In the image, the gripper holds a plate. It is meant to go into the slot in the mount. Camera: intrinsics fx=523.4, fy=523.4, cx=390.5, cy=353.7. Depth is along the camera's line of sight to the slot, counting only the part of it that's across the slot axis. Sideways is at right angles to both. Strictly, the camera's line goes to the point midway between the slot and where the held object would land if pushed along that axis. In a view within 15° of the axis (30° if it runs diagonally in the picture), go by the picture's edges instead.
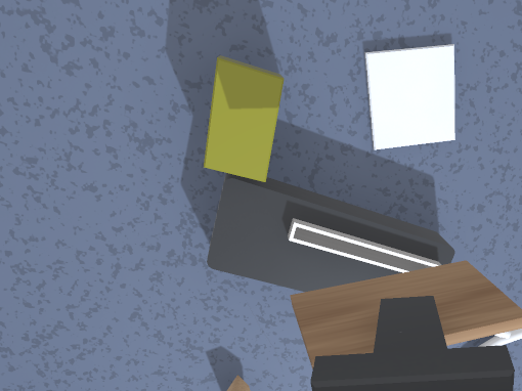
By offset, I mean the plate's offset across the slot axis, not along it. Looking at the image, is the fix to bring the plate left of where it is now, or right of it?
The fix is to bring it right.

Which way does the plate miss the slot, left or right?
left

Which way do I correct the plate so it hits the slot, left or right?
right

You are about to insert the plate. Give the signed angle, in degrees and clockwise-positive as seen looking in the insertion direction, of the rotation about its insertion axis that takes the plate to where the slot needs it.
+26°

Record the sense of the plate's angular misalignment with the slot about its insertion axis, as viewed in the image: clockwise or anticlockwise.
anticlockwise

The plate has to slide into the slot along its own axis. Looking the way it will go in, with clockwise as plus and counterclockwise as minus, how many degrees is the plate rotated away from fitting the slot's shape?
-26°

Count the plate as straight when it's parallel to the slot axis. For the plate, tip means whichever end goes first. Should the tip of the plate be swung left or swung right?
It should be swung right.

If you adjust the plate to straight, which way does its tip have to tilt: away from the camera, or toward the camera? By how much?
Away from the camera, 3 degrees

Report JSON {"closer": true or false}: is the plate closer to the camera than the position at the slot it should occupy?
{"closer": true}

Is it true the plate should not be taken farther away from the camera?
No
